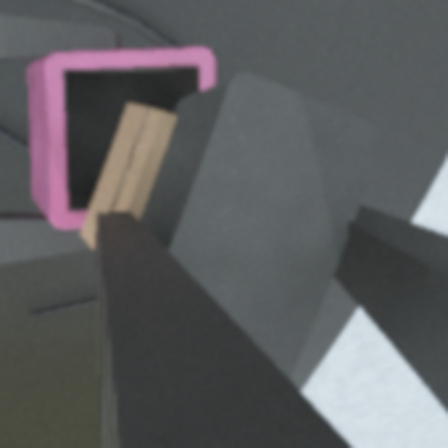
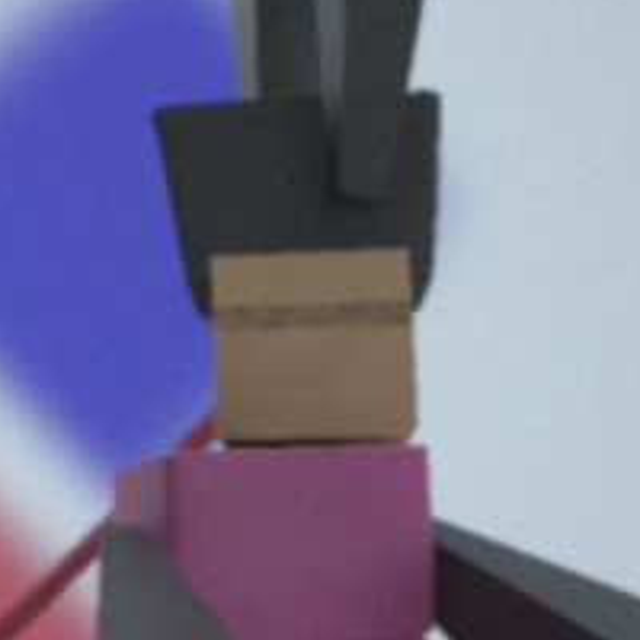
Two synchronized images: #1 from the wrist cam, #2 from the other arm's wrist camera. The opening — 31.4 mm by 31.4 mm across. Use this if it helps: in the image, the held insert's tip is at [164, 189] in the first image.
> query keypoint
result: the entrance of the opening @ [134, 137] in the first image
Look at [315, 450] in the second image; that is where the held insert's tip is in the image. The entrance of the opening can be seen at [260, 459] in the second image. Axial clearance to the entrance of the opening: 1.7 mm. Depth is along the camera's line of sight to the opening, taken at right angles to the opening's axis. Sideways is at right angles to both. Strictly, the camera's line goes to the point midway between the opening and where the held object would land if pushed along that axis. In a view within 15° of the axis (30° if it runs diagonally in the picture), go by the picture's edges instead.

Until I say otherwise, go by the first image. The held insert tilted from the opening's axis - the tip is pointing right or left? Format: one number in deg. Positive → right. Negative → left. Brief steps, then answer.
Tip at [164, 189]
50 mm back along its center line: [247, 236]
If it were straight, that would be at [239, 221]
The difference has a component of 8.6 px right
At about 5.45 px/mm, that's 8.6 / 5.45 = 1.6 mm
Its tail end leans asin(1.6 / 50) = 2° that way, so its tip points left
Answer: -2
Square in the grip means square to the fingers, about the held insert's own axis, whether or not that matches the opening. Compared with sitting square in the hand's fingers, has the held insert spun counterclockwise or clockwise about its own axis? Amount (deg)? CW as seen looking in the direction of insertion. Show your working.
Across its tip, its midline runs from [141, 249] to [186, 128]
Square in the fingers, that would run from [164, 251] to [163, 124]
So it's rolled about 22° clockwise
Answer: Clockwise, 22°
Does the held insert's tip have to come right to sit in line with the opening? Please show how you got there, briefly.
Tip at [164, 189], opening at [134, 137]
Gap along the axis ≈ 1.7 mm
Pushed straight in, it lands at [162, 188]
Its miss has a component of 28.3 px right
Scale that way ≈ 4.2 px/mm
Offset = 28.3 / 4.2 = 6.7 mm
Answer: No
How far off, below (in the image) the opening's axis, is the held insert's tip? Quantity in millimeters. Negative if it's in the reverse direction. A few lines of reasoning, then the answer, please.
Tip at [164, 189], opening at [134, 137]
Gap along the axis ≈ 1.7 mm
Pushed straight in, it lands at [162, 188]
Its miss has a component of 51.2 px down in the image
Scale that way ≈ 4.35 px/mm
Offset = 51.2 / 4.35 = 11.8 mm
Answer: 11.8
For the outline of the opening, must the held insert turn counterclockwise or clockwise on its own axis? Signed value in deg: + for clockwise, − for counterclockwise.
-22
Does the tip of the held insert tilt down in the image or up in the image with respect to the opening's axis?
Up
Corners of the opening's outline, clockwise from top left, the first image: [64, 71], [197, 66], [201, 201], [69, 209]
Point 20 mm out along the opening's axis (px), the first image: [156, 142]
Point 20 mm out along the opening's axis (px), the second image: [253, 332]
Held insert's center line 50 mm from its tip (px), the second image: [301, 167]
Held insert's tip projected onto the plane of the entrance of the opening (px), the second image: [315, 460]
